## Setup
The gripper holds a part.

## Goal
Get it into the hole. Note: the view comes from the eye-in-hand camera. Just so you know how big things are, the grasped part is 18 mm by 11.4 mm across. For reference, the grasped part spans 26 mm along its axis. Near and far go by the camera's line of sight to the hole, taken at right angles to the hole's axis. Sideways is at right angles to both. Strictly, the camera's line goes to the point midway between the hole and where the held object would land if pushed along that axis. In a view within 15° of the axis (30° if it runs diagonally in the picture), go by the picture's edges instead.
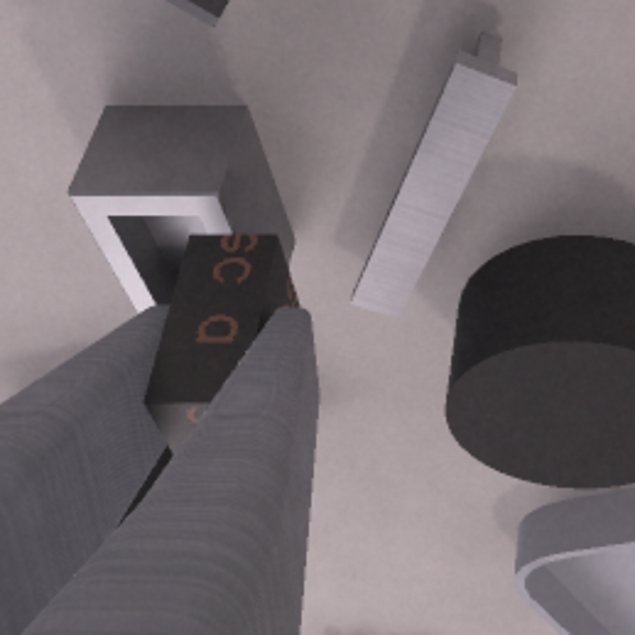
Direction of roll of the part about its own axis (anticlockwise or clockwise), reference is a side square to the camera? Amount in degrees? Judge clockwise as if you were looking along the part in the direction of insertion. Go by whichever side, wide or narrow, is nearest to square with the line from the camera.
Anticlockwise, 21 degrees

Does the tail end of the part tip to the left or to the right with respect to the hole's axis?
Right

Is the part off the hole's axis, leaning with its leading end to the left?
Yes

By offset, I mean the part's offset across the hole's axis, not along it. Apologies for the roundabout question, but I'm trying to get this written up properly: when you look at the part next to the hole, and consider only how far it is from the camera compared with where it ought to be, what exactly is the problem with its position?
It's too close to the camera

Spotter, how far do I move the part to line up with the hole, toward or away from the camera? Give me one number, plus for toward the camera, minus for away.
-6 mm

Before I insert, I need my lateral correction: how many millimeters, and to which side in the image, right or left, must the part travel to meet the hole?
10 mm, left

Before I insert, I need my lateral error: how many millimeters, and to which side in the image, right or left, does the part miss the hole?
10 mm, right

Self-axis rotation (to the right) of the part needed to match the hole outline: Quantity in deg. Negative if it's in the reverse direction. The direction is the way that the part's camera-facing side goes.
-3
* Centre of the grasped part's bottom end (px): (250, 279)
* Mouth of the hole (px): (177, 264)
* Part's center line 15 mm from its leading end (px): (230, 369)
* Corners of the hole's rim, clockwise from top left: (106, 215), (199, 215), (241, 309), (157, 308)
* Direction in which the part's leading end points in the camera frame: [0.01, -0.83, 0.56]
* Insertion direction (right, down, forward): [0.05, -0.82, 0.57]
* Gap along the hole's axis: 4 mm
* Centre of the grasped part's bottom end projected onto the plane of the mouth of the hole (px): (256, 260)
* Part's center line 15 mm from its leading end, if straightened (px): (225, 368)
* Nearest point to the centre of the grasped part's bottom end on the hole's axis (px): (170, 283)
